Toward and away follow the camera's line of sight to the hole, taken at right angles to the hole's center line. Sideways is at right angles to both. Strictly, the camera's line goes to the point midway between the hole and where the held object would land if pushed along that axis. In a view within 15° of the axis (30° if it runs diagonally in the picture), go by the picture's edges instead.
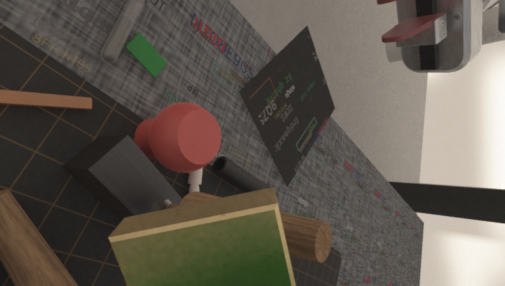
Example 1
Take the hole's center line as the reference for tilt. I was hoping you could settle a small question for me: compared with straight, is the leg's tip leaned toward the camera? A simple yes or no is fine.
Yes

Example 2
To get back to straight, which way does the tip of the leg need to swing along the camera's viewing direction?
Away from the camera

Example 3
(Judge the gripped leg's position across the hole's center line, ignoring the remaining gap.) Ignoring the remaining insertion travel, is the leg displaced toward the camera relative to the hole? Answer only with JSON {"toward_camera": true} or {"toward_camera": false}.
{"toward_camera": false}

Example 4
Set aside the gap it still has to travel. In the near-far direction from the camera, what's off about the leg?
It's too far from the camera.

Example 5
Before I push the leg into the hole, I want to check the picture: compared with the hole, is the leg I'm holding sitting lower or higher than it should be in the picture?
higher

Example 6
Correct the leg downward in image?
Yes

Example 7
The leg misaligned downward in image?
No
